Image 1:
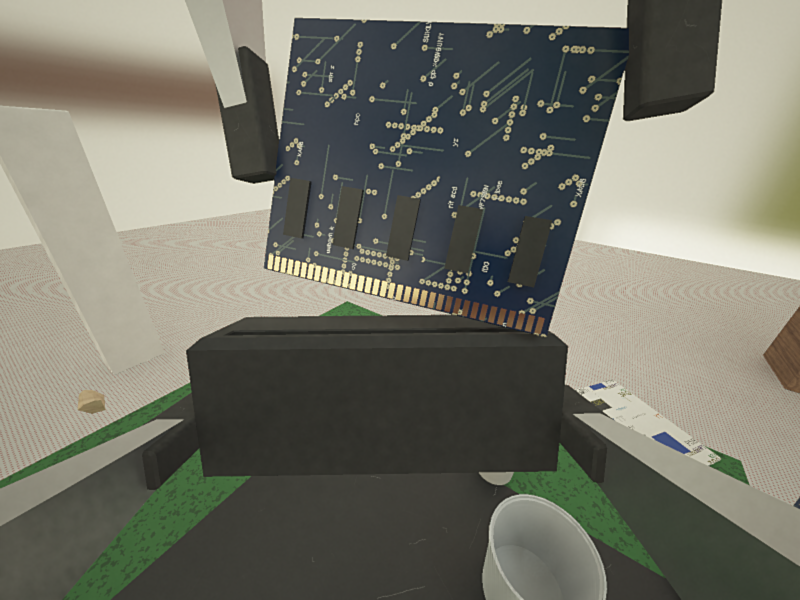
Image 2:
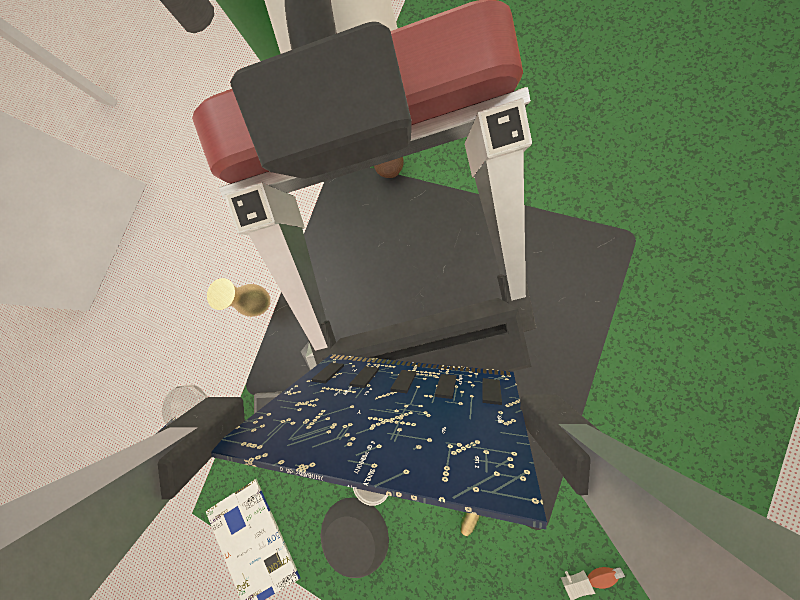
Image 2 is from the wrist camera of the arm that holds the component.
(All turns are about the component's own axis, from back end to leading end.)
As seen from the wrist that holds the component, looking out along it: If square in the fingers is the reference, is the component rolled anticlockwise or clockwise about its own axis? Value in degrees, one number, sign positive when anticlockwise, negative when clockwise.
1
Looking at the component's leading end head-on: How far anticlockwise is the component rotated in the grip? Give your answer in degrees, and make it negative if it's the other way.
-1
